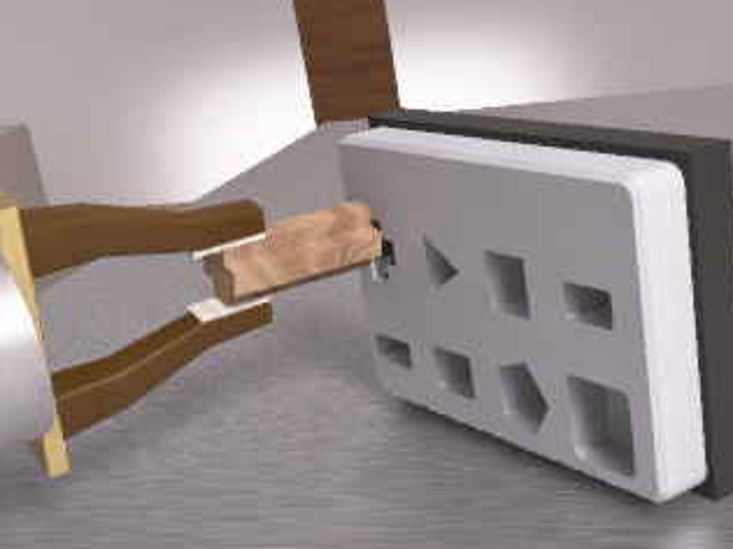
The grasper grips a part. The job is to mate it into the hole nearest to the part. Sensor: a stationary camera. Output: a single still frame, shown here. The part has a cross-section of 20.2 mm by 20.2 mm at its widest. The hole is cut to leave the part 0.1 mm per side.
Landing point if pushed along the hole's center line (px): [370, 231]
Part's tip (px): [364, 232]

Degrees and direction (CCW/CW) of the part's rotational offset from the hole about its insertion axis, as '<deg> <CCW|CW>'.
14 CW

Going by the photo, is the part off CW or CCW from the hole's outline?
It's off 14° CW.
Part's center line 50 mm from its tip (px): [230, 269]
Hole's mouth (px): [376, 250]

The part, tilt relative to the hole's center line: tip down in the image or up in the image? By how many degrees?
Down, 1 deg

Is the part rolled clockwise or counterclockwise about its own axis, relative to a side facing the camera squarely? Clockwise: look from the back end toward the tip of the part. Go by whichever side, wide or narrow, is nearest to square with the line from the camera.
Clockwise
